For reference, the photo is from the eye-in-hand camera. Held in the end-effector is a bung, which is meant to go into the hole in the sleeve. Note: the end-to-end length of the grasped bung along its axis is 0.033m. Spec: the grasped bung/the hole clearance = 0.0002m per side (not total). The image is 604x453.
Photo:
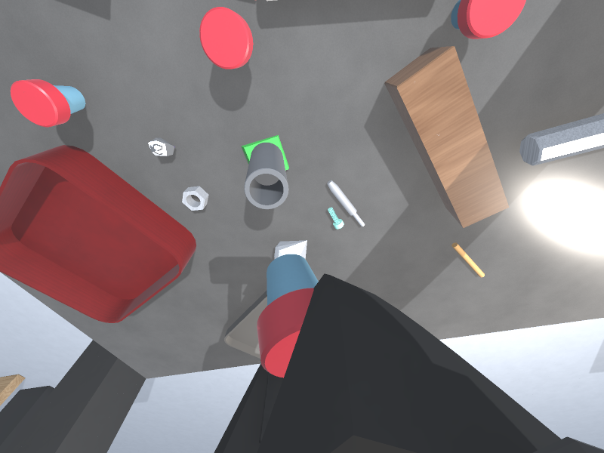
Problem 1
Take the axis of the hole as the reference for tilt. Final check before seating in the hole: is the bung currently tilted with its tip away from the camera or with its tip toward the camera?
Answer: It is tilted with its tip 4° toward the camera.
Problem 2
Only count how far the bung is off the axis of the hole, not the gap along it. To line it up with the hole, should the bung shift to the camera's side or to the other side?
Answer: the camera's side
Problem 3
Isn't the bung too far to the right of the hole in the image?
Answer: Yes
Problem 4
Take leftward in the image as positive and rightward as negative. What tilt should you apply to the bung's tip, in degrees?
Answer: -8°
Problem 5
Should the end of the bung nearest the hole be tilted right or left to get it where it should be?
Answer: right
